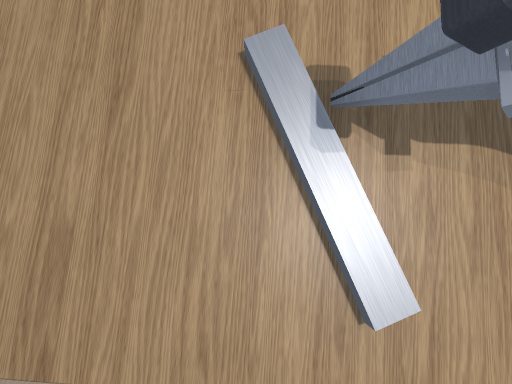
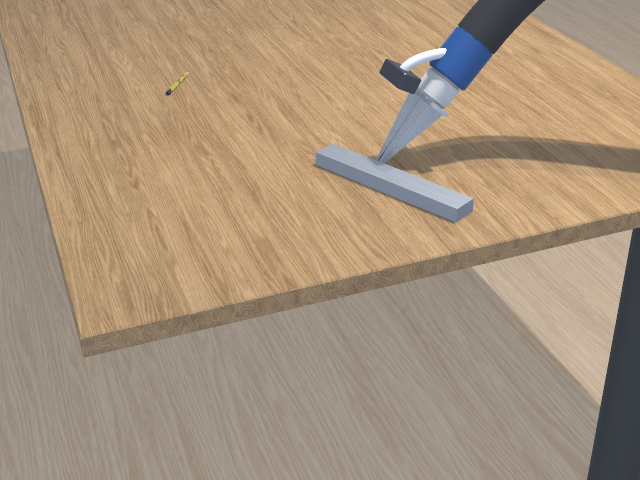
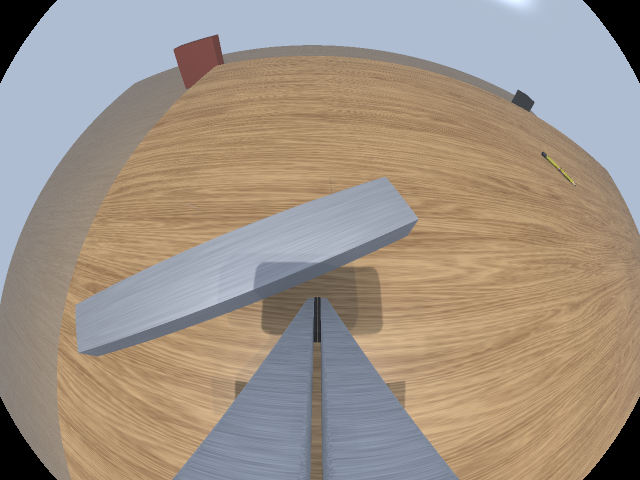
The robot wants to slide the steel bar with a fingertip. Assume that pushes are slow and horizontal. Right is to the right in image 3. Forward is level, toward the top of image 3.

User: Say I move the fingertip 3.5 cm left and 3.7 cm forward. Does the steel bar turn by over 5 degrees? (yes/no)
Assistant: yes
